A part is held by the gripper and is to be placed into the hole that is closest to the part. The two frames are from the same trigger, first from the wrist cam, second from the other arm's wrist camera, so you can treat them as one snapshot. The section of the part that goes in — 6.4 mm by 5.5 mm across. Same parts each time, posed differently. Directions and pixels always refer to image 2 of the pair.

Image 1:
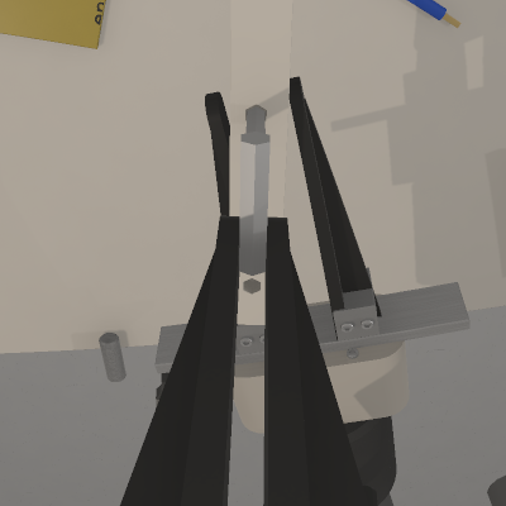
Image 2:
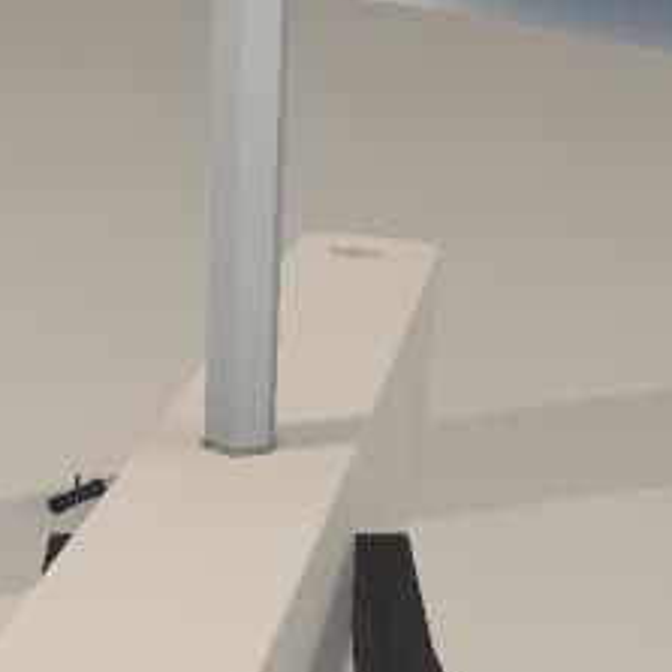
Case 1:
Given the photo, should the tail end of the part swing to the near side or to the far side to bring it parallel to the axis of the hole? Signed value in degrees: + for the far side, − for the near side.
0
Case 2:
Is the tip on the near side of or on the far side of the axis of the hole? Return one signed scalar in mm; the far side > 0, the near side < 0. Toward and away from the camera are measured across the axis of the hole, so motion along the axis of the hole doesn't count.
0.0
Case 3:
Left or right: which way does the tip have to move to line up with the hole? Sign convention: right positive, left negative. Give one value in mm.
0.0
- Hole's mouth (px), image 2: (239,441)
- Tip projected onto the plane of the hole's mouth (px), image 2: (239,441)

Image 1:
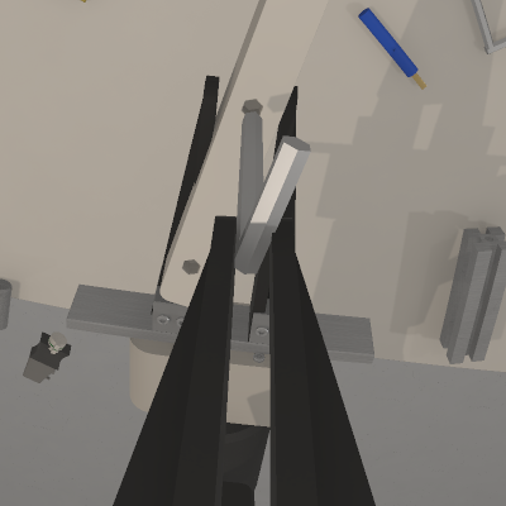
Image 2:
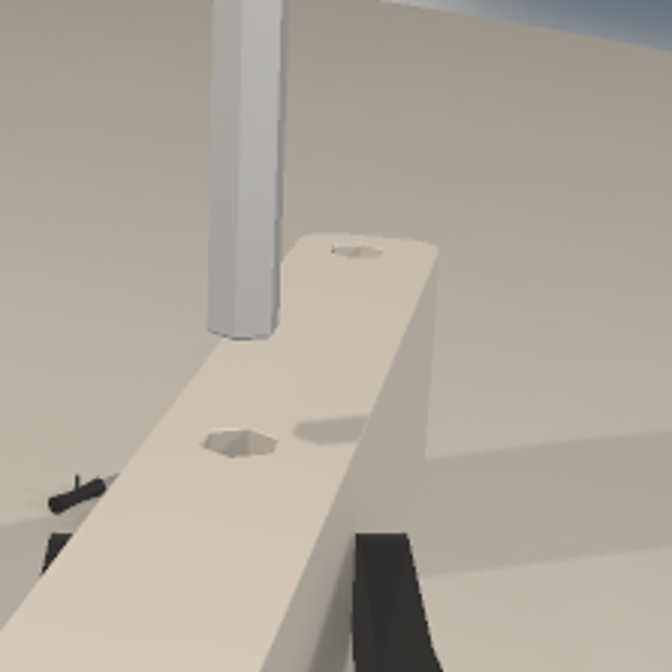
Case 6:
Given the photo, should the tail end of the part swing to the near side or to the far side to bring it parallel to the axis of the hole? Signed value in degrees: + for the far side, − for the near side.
0
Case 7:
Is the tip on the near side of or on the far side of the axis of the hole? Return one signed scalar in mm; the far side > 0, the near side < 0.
0.1
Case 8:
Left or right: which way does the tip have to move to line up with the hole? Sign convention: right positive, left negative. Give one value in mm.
0.0
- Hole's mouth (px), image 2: (239,441)
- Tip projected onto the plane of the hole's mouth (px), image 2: (240,441)

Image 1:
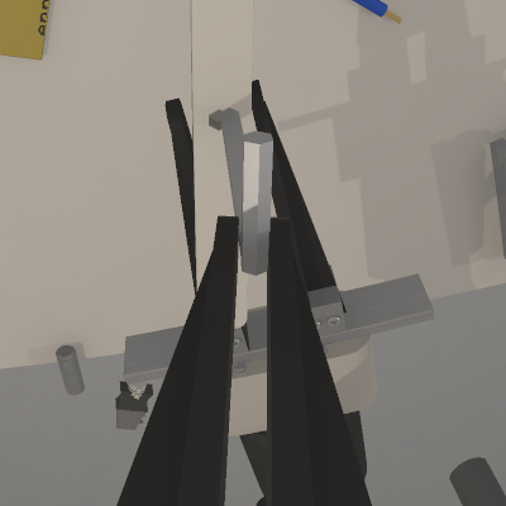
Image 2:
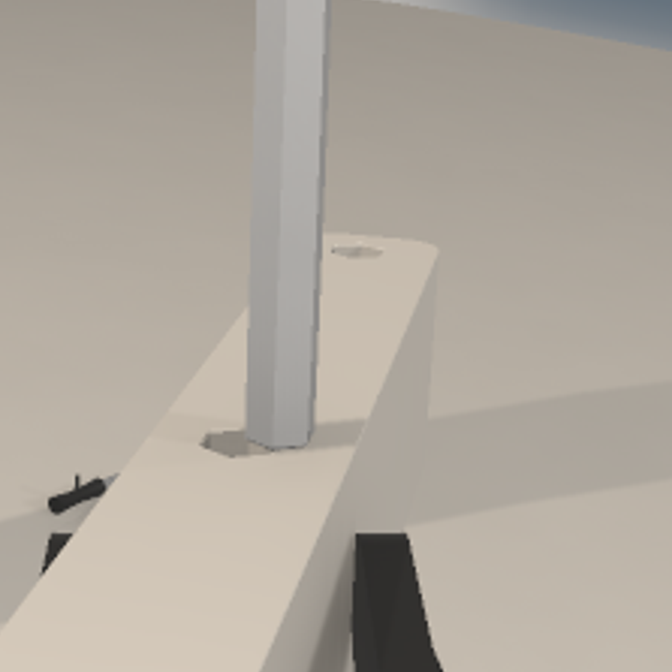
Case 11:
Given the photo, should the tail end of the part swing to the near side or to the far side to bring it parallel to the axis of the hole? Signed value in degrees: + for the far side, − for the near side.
0
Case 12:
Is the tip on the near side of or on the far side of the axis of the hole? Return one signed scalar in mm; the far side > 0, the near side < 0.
0.6
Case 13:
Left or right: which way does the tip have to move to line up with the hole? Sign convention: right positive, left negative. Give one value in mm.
-3.4
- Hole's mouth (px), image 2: (239,441)
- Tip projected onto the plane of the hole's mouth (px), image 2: (279,440)

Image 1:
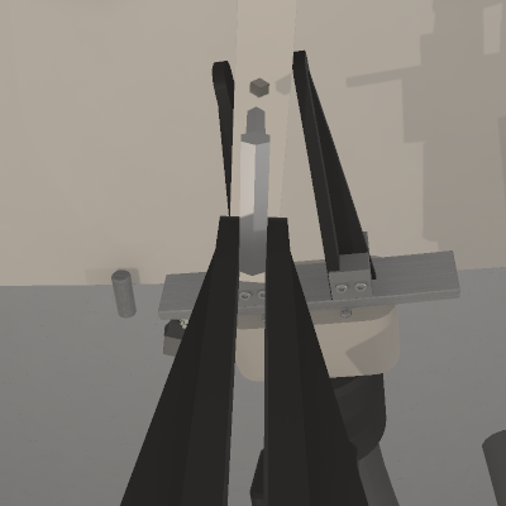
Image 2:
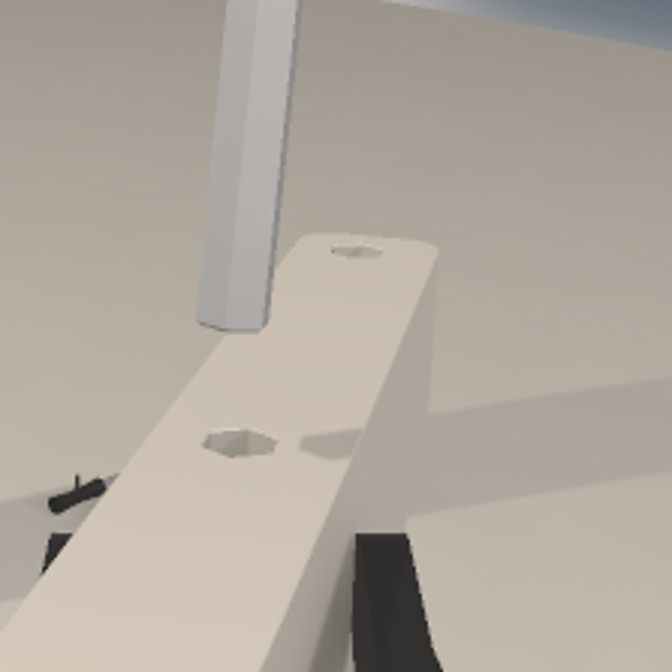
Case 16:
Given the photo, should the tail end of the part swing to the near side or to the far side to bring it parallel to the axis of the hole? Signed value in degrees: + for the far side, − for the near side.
-5
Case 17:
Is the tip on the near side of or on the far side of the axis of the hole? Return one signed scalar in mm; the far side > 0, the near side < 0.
-3.7
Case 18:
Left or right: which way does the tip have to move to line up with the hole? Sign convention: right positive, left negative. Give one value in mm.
0.9
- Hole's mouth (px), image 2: (239,441)
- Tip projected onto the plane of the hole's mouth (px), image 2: (228,457)

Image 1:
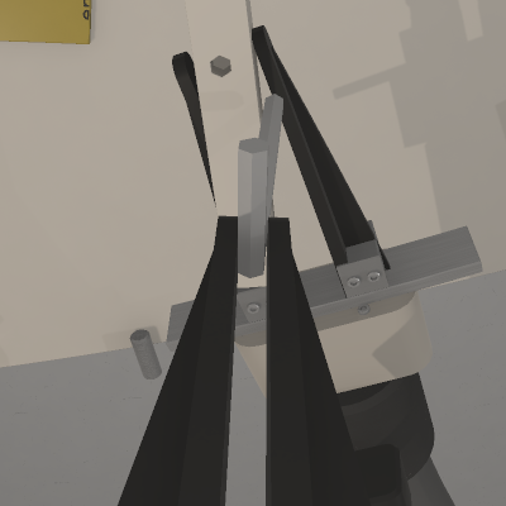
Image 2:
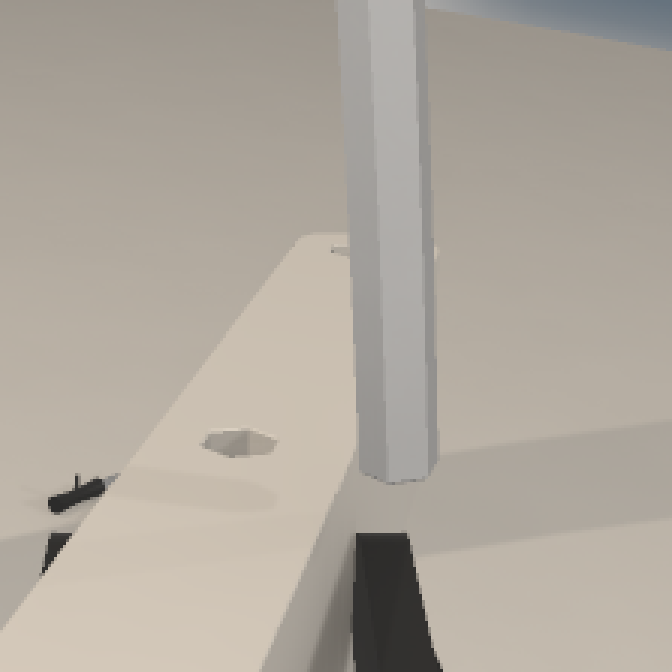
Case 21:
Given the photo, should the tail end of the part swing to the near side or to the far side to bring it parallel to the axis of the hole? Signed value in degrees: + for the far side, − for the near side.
3
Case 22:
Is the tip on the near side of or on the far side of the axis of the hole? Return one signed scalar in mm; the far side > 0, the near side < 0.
-14.3
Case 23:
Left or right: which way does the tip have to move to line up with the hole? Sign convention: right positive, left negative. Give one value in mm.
-13.1
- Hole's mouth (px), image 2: (239,441)
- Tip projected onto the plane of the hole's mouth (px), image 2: (395,517)

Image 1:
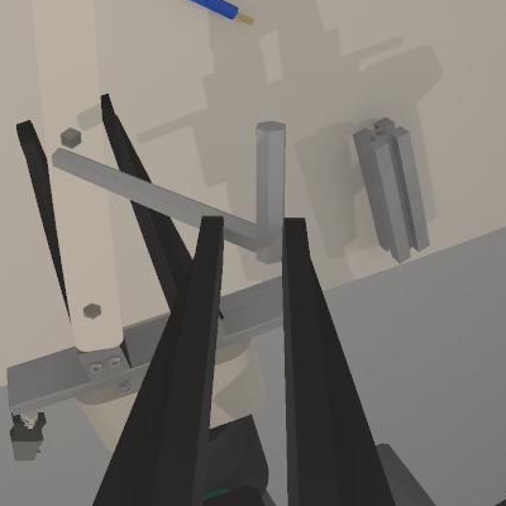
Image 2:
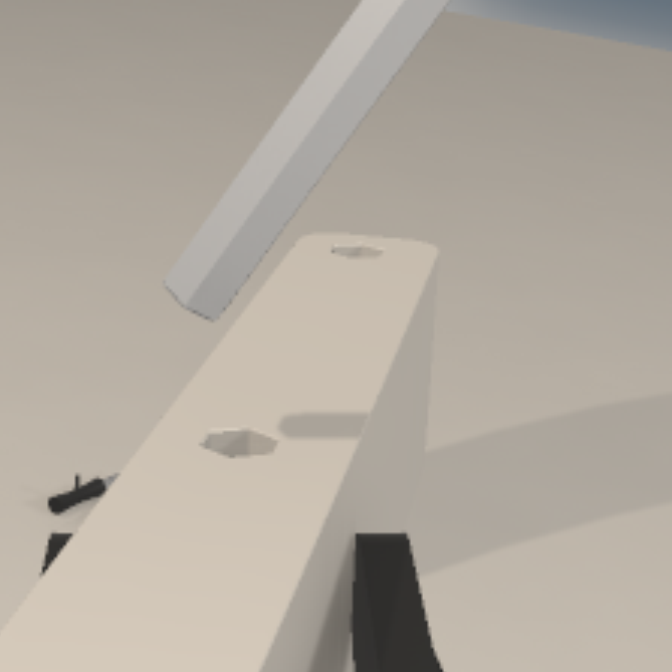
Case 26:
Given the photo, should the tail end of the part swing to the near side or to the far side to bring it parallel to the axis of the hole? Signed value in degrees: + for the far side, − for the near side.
6
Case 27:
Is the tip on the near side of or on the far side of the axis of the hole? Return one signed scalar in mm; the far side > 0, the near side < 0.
0.8
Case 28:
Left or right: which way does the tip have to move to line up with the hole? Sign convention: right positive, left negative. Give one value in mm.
4.4
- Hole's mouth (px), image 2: (239,441)
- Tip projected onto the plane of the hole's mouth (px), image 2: (189,437)
